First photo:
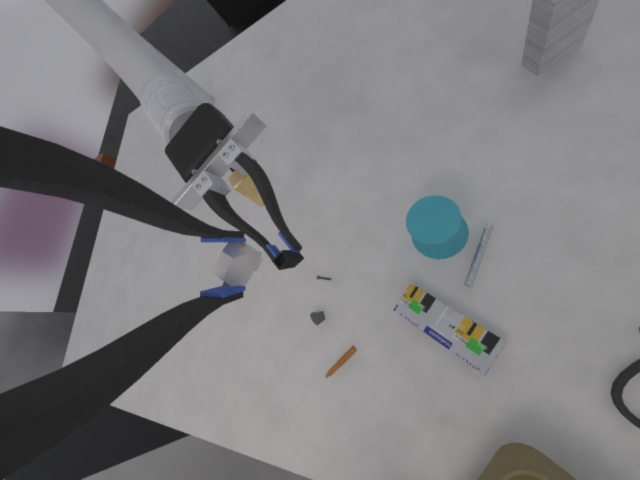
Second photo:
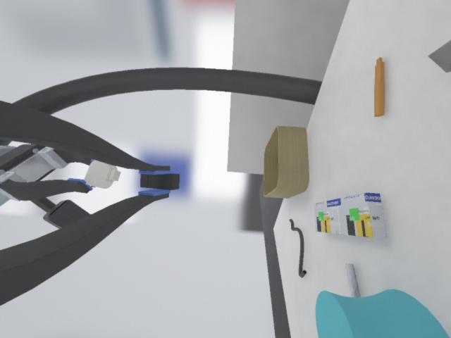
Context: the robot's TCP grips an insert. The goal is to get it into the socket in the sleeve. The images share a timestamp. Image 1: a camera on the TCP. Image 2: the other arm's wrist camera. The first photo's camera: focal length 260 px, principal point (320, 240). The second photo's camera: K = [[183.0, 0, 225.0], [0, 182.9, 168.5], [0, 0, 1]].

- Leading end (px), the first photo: (256, 261)
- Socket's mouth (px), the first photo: (280, 260)
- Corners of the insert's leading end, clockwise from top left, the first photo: (256, 253), (263, 258), (257, 270), (250, 265)
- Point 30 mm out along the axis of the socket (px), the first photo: (258, 262)
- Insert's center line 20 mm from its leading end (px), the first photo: (236, 263)
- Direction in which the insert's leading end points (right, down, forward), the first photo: [0.29, 0.04, 0.96]
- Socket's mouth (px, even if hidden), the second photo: (144, 179)
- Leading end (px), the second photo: (116, 175)
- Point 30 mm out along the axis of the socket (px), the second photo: (116, 177)
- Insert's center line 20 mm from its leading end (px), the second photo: (99, 174)
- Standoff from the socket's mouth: 28 mm
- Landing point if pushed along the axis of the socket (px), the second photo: (143, 177)
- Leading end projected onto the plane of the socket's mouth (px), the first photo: (277, 260)
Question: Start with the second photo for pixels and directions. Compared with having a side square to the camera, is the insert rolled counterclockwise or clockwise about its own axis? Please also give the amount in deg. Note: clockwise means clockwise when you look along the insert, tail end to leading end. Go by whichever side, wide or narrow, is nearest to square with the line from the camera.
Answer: Hard to tell from this view: probably between 10.0 degrees clockwise and 19.0 degrees counterclockwise. A closer look or another angle would help.
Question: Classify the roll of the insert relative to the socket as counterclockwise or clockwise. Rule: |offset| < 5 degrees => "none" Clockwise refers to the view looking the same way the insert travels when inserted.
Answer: Counterclockwise
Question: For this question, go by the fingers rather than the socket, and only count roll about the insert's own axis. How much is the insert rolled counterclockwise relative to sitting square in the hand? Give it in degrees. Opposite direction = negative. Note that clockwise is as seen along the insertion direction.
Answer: -27.6
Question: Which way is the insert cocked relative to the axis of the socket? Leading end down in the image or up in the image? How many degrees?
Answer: 0.0 degrees
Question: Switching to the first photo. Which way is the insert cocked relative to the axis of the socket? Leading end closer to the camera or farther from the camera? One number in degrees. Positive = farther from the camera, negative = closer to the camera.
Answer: 0.0
